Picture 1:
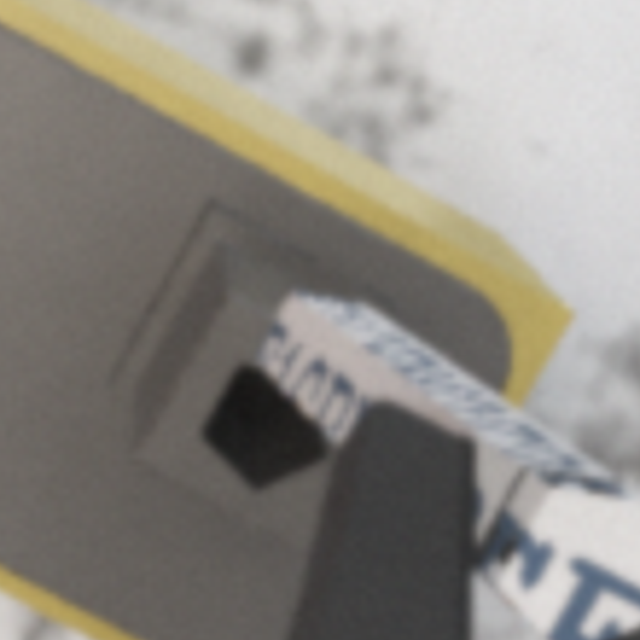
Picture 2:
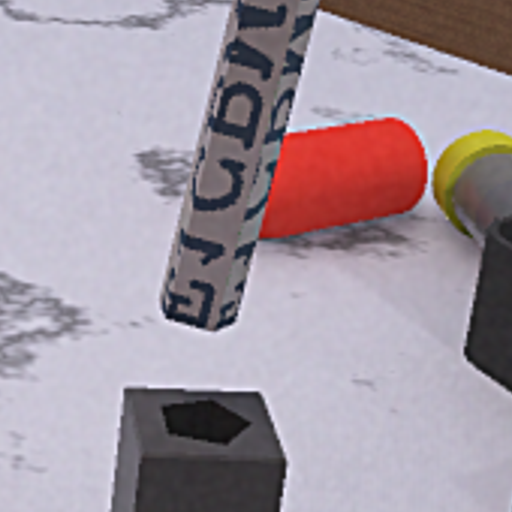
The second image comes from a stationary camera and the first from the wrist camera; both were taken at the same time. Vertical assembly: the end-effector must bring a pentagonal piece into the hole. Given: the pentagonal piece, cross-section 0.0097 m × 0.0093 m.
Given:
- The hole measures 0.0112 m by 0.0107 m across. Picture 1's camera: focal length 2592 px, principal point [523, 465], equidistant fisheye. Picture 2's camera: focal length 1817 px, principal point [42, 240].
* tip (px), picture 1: [317, 349]
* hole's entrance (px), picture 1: [268, 425]
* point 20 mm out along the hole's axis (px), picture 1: [278, 478]
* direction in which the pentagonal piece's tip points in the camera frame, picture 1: [-0.28, -0.21, 0.94]
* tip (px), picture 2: [195, 315]
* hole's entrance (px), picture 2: [203, 421]
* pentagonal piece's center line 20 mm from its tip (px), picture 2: [234, 160]
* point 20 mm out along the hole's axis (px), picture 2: [224, 268]
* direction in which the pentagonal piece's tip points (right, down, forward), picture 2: [-0.21, 0.93, 0.31]
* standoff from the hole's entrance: 9.6 mm
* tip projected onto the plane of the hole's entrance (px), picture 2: [186, 385]
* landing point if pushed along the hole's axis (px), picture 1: [311, 329]
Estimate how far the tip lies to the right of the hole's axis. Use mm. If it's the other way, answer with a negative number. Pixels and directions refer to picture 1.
+3.7
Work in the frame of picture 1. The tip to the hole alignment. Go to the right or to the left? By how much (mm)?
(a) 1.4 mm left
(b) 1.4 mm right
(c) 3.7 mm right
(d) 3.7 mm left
d
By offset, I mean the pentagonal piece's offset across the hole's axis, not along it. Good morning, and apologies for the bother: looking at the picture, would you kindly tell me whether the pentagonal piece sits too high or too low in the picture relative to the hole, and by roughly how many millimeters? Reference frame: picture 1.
Too high, by 8.1 mm
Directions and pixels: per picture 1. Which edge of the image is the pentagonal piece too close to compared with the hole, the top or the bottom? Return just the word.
top
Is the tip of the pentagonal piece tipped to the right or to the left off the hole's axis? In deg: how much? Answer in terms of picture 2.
left, 6°
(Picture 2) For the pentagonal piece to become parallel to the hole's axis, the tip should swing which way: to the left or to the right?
right
